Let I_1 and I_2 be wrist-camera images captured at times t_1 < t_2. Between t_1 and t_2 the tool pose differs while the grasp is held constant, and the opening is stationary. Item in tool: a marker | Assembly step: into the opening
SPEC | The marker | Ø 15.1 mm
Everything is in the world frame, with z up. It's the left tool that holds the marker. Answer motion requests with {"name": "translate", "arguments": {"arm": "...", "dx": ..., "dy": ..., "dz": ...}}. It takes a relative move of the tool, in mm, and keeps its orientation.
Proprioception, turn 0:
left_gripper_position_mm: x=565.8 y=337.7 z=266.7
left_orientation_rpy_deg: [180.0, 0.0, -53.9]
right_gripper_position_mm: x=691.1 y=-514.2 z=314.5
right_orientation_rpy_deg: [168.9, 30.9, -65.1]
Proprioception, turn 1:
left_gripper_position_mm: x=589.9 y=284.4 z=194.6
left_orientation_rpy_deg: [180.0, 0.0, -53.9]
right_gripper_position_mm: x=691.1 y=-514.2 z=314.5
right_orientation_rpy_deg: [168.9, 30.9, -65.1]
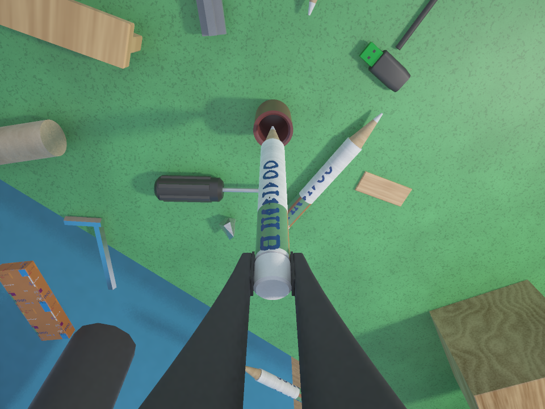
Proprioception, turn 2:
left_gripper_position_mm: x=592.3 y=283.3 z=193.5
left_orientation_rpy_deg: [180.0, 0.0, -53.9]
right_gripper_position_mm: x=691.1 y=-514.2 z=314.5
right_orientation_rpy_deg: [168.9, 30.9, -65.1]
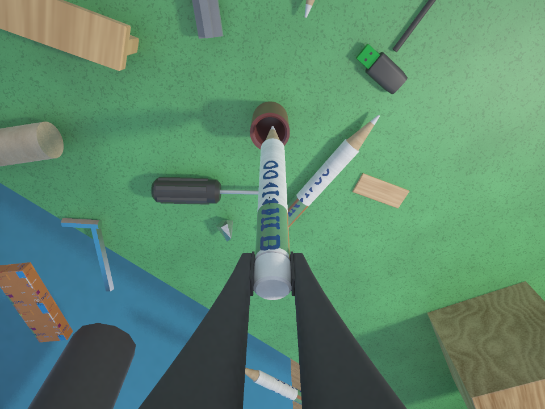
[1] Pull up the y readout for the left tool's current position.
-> 283.3
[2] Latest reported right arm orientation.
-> [168.9, 30.9, -65.1]
